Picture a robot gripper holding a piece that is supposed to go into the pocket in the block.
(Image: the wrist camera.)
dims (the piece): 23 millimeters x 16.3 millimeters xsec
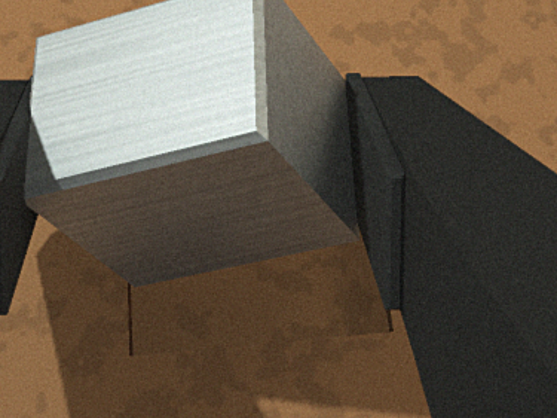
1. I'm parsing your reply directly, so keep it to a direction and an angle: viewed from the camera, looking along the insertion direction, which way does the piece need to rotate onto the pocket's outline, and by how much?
counterclockwise 4°
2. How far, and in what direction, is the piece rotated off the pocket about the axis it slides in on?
4 degrees clockwise
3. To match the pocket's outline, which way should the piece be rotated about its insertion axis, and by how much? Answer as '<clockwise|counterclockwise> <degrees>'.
counterclockwise 4
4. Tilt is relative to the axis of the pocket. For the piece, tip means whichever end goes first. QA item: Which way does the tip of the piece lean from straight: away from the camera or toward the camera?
The tip leans 2° toward the camera.
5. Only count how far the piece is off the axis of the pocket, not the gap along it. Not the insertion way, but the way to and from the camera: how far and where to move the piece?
4 mm closer to the camera
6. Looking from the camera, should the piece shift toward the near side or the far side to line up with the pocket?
Near side
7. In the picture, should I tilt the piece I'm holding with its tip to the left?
Yes
